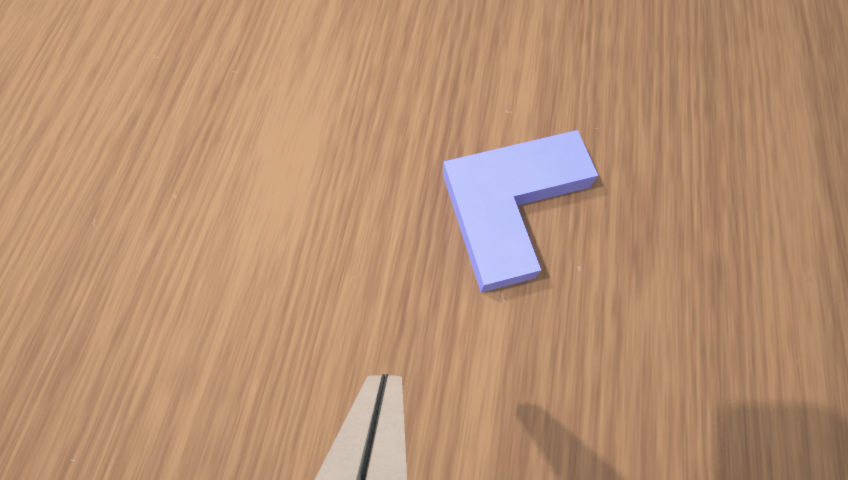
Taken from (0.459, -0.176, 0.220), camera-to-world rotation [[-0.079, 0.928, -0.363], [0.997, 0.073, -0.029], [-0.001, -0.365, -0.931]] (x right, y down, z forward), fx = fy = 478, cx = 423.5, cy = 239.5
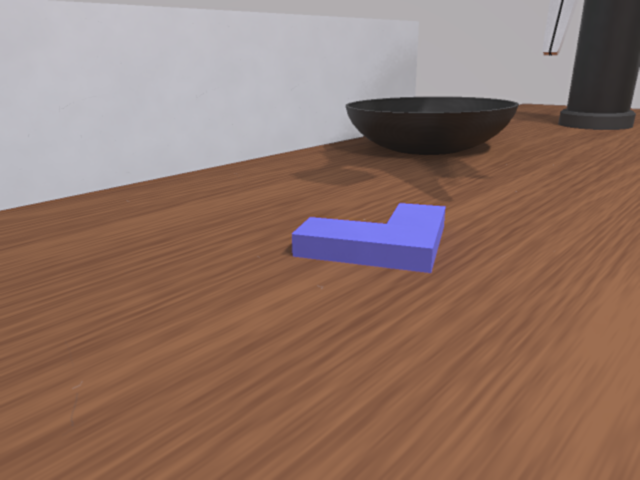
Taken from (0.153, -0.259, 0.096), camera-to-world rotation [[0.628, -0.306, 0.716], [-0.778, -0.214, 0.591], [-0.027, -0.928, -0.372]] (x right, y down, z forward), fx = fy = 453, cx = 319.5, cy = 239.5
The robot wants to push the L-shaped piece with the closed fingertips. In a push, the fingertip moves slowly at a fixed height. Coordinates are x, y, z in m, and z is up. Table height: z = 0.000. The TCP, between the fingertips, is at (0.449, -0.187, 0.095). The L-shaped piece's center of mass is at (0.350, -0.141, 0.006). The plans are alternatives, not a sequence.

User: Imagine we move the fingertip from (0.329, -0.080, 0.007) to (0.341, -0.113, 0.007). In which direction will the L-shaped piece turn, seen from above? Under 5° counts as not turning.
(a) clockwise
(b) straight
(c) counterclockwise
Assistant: b

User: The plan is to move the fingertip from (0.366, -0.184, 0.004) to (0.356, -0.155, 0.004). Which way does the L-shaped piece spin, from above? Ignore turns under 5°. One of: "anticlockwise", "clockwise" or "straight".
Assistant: straight

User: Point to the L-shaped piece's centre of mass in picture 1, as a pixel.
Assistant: (511, 198)

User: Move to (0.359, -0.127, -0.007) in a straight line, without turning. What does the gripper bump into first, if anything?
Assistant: The L-shaped piece

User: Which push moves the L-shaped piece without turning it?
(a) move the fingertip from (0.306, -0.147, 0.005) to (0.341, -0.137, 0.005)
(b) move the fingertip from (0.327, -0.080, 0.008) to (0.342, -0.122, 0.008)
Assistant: (b)

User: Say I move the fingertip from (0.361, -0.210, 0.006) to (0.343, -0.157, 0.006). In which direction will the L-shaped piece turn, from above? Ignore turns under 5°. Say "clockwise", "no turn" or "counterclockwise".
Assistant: clockwise

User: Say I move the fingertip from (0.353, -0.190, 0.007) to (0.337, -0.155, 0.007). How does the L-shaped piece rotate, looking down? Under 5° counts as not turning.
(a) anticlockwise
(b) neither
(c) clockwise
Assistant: c

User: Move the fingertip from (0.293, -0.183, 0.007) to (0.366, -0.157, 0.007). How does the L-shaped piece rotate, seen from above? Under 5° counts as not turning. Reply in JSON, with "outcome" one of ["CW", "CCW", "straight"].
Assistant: {"outcome": "CCW"}

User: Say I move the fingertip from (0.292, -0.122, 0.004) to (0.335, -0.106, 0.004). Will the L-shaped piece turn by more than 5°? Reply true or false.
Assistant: true
